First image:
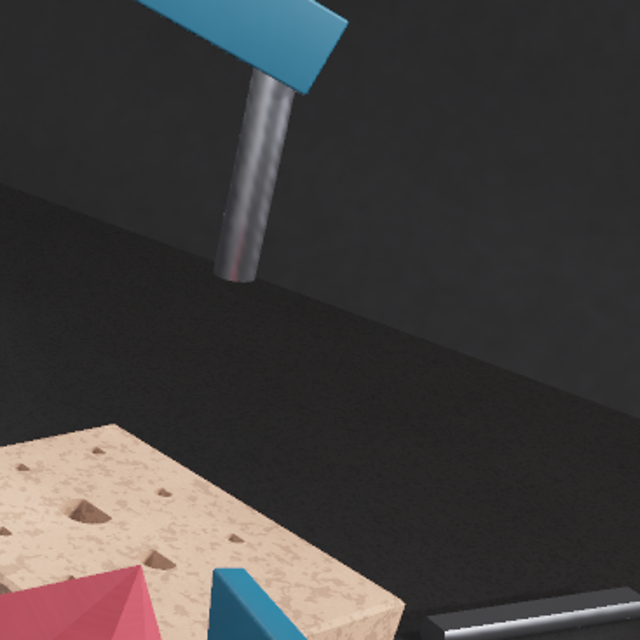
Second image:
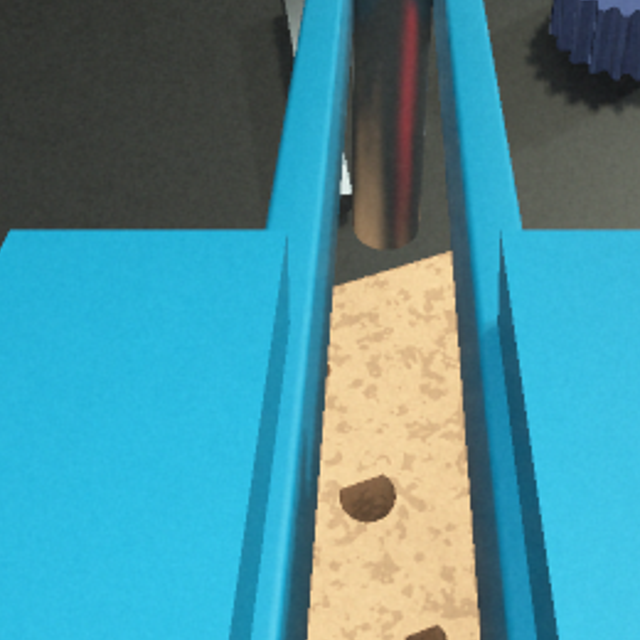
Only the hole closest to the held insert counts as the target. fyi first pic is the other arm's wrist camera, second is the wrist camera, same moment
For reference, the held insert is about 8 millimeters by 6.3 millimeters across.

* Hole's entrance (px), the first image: (157, 559)
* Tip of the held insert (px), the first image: (235, 274)
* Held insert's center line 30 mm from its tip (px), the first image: (270, 103)
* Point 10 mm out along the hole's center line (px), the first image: (167, 516)
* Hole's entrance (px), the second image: (367, 495)
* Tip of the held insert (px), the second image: (386, 222)
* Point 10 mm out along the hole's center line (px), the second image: (367, 459)
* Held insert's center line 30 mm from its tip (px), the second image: (391, 45)
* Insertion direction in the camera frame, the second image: [-0.02, 0.76, 0.66]
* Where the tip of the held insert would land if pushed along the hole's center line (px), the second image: (381, 489)
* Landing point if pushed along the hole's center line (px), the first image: (165, 564)
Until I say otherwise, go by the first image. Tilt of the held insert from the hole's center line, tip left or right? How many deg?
Right, 2°
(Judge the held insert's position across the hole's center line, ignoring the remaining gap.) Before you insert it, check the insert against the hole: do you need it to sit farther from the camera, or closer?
Farther
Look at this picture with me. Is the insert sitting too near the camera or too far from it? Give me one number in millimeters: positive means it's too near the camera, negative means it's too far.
+1.3 mm
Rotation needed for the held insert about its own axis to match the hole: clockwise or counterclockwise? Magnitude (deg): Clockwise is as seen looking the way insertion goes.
Counterclockwise, 21°
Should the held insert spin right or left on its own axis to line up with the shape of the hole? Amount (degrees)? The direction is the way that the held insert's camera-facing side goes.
Right, 21°
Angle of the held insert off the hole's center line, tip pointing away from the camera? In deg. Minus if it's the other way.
+1
